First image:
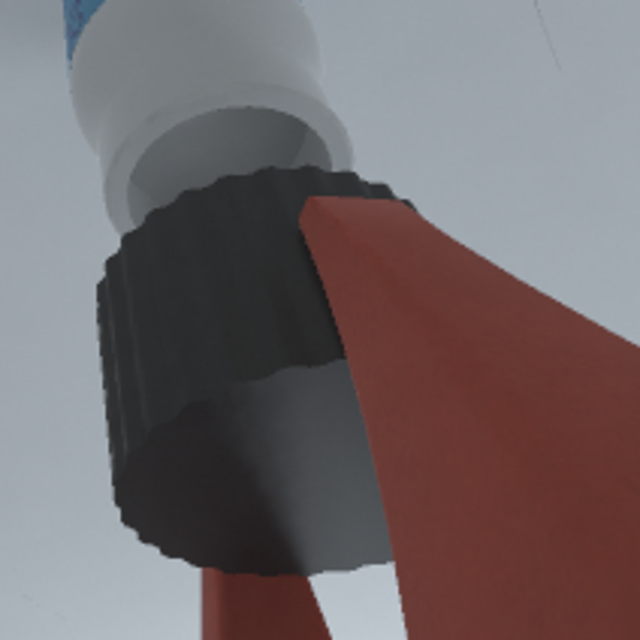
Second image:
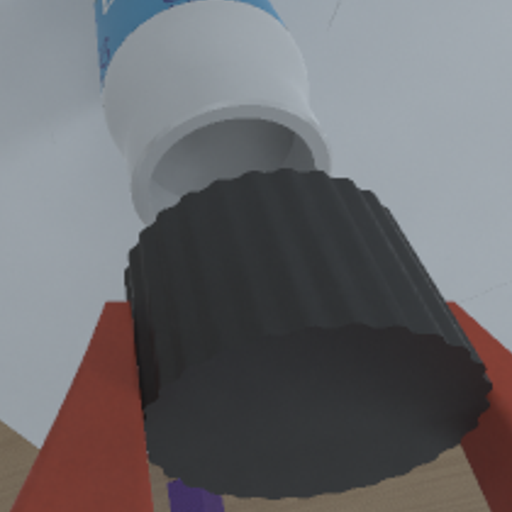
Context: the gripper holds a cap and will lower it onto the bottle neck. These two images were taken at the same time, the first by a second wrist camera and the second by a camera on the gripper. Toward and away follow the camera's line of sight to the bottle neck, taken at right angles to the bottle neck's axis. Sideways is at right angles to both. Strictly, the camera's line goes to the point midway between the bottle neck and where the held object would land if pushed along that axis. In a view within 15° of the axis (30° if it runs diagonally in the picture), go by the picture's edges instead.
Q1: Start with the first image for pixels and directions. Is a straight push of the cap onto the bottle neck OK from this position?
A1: Yes. It's lined up and straight, so push it straight on.

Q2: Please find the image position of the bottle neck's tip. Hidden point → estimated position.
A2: (227, 190)

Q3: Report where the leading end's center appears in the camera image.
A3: (260, 294)

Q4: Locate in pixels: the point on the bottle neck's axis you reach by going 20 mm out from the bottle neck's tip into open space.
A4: (255, 276)

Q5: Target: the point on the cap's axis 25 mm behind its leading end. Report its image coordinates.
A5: (311, 451)

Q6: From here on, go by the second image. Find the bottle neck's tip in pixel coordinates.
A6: (230, 185)

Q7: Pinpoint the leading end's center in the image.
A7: (257, 271)

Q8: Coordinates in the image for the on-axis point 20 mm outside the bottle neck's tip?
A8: (253, 255)

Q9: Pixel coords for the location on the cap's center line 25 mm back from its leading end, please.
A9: (298, 398)

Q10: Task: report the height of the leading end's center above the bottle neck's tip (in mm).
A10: 24 mm

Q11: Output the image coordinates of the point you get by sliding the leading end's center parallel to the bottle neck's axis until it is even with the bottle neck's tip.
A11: (229, 186)

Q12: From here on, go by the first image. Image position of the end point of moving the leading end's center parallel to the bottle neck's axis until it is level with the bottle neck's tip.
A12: (226, 189)
